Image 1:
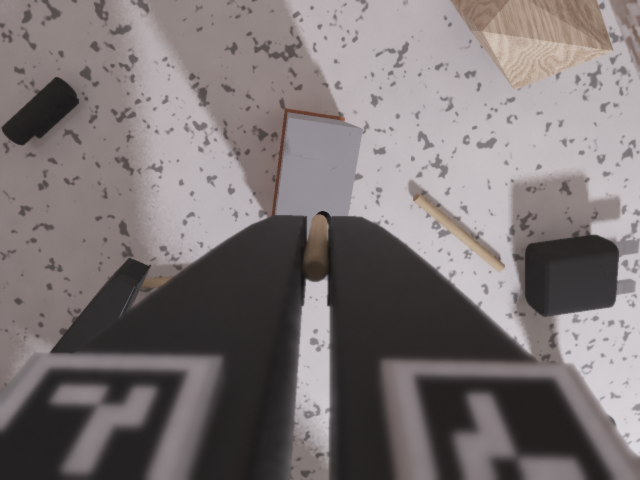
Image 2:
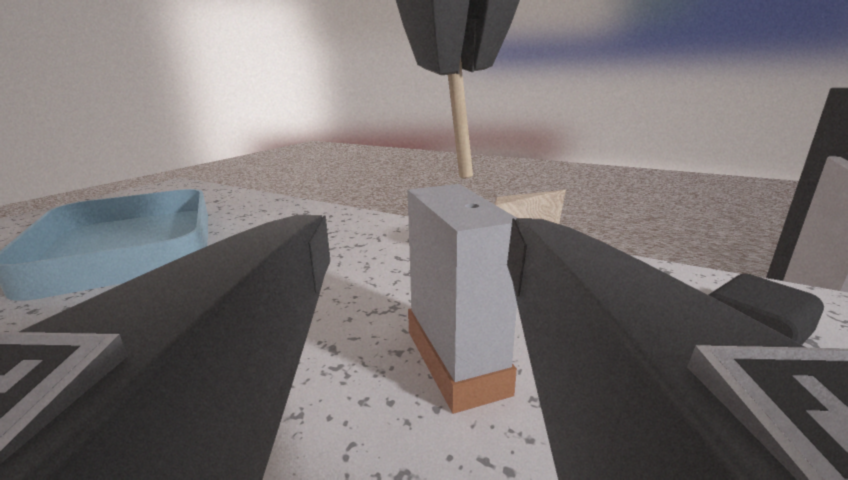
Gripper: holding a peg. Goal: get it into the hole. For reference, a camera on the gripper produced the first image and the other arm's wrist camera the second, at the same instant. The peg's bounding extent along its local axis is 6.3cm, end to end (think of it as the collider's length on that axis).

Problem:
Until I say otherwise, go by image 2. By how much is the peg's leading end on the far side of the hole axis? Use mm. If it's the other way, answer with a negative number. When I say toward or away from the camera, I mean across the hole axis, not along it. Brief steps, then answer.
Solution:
Image 2: tip at (466, 177), hole at (472, 205)
Image 1: tip at (319, 222), hole at (322, 218)
Let g be the gap along the axis, d the offset away from image 2's camera, and s the offset to the right in image 2
s ≈ -2.5 mm
In image 2 it looks 10.4 mm out along the axis: 0.95 g + 0.31 d = 10.4
In image 1 it looks -1.4 mm across the axis (right is positive): 0.78 d + 0.63 s = -1.4
Solving: g = 10.9 mm, d = 0.2 mm
Answer: 0.2

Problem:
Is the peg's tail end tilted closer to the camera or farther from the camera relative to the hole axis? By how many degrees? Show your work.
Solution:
If it were straight, the peg would be seen about 76° from end-on
It's seen about 79° from end-on
Its tail end leans 79 - 76 = 3° farther from the camera, so its tip points closer to the camera
Answer: 3 deg farther

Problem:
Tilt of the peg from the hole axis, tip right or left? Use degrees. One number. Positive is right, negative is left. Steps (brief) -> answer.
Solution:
Tip at (466, 177)
30 mm back along its center line: (457, 92)
If it were straight, that would be at (468, 92)
The difference has a component of 11.3 px left
At about 2.9 px/mm, that's 11.3 / 2.9 = 3.9 mm
Its tail end leans asin(3.9 / 30) = 7° that way, so its tip points right
Answer: 7

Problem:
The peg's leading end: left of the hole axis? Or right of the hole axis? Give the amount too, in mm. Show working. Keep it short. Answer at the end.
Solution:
Tip at (466, 177), hole at (472, 205)
Gap along the axis ≈ 10.8 mm
Pushed straight in, it lands at (465, 205)
Its miss has a component of 6.7 px left
Scale that way ≈ 2.64 px/mm
Offset = 6.7 / 2.64 = 2.5 mm
Answer: 2.5 mm left
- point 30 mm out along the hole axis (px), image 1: (330, 244)
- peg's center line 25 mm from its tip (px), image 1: (318, 235)
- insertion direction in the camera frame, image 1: [-0.07, -0.29, 0.96]
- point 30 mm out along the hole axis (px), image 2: (474, 124)
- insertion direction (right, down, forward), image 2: [0.02, 0.93, 0.38]
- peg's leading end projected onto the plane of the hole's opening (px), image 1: (317, 214)
